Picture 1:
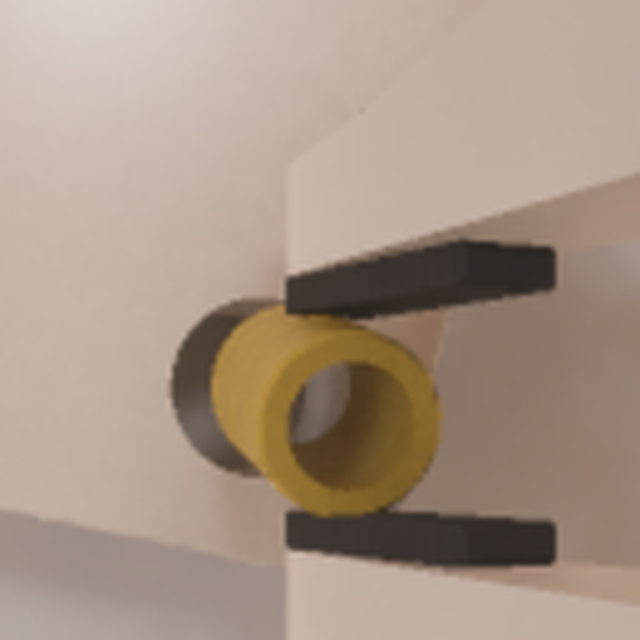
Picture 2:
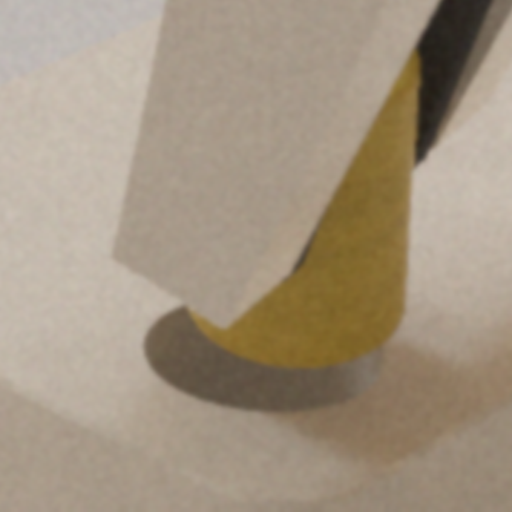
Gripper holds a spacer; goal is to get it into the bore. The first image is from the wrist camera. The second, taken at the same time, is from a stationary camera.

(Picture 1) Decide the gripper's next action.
Swing the spacer's rear end 3 degrees to the left and 10 degrees toward the top of the picture, pivoting on its leading end. Move the spacer 1.7 mm to the left. Then push it straight in.
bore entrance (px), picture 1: (261, 387)
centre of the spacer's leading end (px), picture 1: (294, 387)
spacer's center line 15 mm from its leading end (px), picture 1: (349, 424)
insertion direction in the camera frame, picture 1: [-0.22, -0.01, 0.98]
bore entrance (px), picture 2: (263, 351)
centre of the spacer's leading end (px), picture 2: (296, 297)
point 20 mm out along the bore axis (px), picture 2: (284, 7)
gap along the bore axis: 3.8 mm
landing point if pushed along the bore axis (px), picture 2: (292, 360)
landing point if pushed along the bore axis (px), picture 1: (285, 388)
